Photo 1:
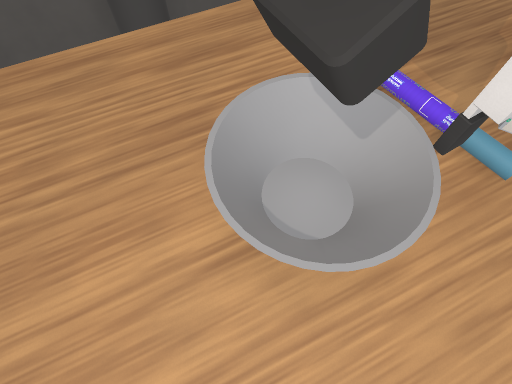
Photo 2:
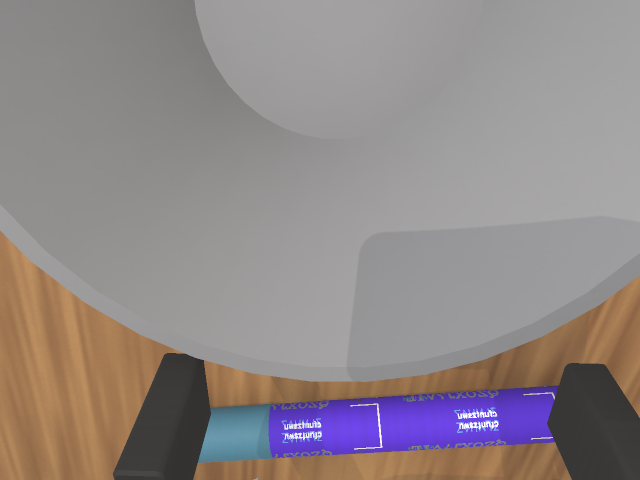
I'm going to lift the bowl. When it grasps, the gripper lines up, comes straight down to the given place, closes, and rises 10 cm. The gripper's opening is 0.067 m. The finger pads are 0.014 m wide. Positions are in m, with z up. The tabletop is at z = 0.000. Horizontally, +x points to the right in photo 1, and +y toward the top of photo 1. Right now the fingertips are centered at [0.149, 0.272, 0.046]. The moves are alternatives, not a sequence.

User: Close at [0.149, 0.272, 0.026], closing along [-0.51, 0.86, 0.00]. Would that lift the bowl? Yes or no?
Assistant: No

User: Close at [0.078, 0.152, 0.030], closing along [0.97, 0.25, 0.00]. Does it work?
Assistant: No.

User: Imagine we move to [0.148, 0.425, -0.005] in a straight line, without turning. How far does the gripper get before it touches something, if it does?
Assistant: About 0.095 m

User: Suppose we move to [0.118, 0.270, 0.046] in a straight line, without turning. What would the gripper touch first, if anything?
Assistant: The bowl
